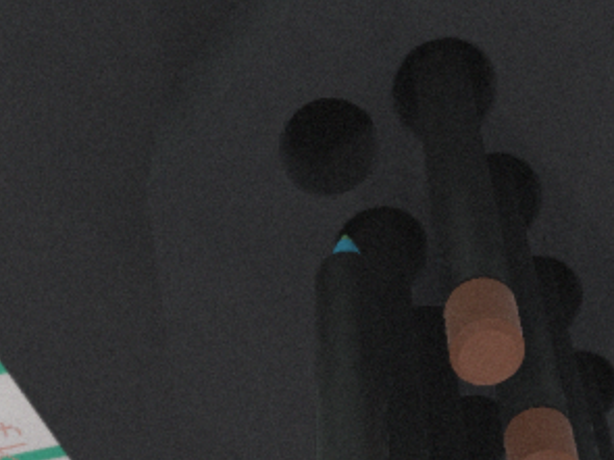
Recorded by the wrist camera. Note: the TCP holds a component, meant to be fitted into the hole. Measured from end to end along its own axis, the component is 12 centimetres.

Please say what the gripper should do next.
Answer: It's lined up and straight, so guide it straight in.
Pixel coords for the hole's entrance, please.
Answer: (330, 148)
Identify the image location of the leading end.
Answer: (345, 237)
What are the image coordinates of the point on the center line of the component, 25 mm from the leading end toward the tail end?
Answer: (347, 319)
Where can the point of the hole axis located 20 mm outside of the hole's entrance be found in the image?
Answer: (331, 201)
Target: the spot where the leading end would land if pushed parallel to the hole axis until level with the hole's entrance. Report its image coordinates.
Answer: (342, 155)
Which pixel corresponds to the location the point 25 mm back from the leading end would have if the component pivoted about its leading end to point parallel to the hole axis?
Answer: (347, 319)
